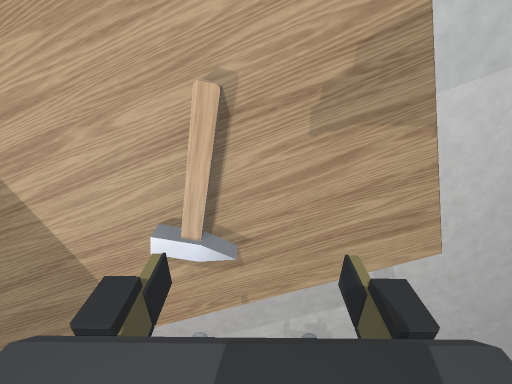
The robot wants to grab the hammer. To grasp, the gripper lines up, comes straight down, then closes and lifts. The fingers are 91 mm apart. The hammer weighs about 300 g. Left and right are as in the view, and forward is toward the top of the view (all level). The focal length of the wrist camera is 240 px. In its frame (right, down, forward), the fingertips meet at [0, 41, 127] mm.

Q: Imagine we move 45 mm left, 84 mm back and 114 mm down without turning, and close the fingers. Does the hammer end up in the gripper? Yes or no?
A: No
